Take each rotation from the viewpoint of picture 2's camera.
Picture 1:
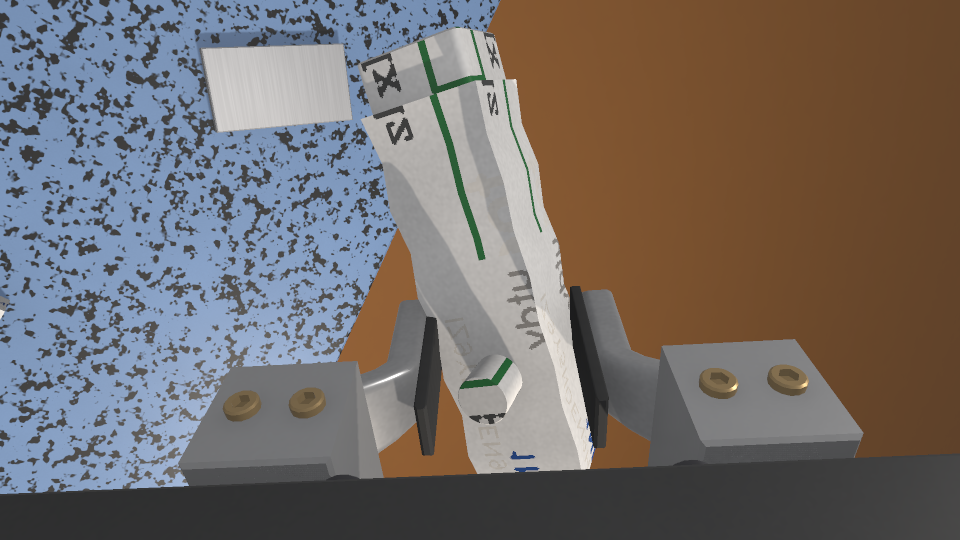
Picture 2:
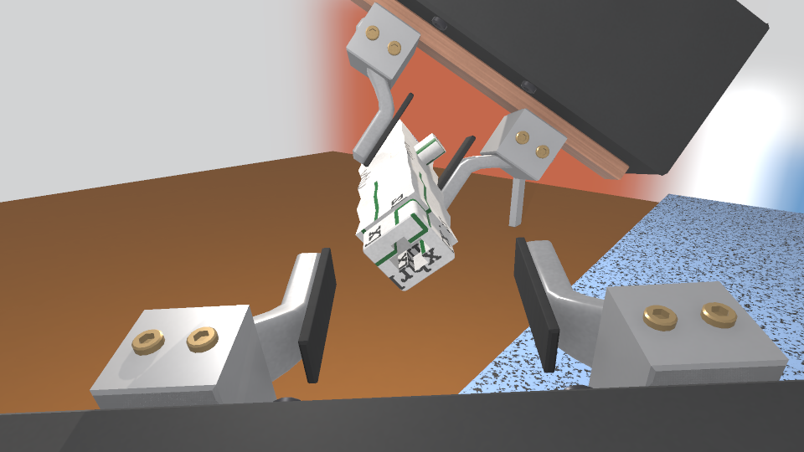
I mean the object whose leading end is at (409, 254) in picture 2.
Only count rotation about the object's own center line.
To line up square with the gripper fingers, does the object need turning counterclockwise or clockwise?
counterclockwise
